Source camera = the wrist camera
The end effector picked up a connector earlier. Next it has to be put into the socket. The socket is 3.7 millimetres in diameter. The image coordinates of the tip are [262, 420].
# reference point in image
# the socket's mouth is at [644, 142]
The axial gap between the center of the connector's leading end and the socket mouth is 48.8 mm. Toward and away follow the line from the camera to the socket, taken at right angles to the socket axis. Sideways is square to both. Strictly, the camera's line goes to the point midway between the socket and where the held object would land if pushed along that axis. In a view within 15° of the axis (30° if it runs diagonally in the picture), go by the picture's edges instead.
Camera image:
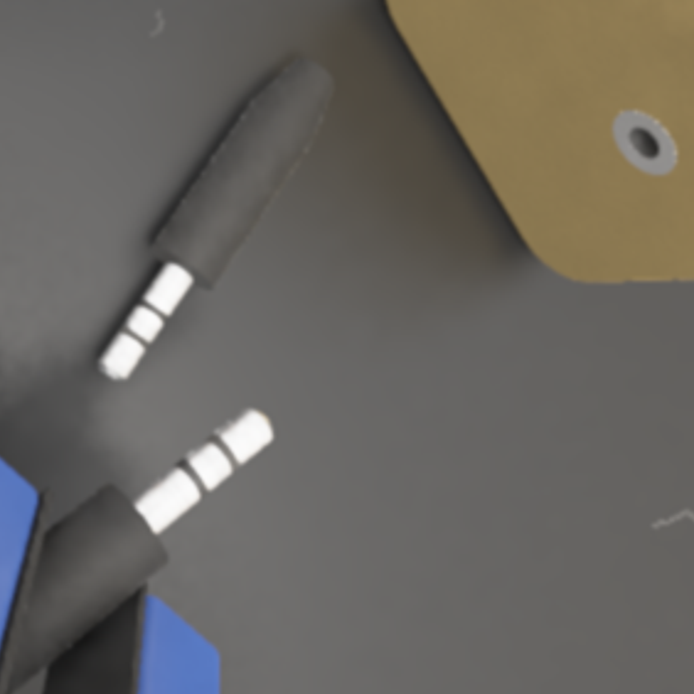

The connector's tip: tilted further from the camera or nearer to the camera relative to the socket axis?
further

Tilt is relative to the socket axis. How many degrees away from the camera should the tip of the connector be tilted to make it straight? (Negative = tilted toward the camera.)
-3°

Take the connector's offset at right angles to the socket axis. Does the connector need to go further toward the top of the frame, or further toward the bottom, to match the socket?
Further toward the bottom

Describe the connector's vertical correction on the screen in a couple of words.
Move it down

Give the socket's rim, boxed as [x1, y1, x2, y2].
[629, 127, 660, 158]

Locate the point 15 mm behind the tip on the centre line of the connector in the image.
[127, 530]

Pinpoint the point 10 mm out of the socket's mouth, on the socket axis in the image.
[576, 197]

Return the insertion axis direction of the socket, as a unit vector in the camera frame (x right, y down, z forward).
[0.77, -0.56, 0.31]

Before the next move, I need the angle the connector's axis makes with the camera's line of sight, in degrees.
72 degrees

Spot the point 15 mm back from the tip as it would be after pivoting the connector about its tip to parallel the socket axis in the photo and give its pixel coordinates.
[125, 529]

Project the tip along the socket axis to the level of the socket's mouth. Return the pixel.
[634, 124]

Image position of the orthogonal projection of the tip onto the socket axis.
[275, 440]
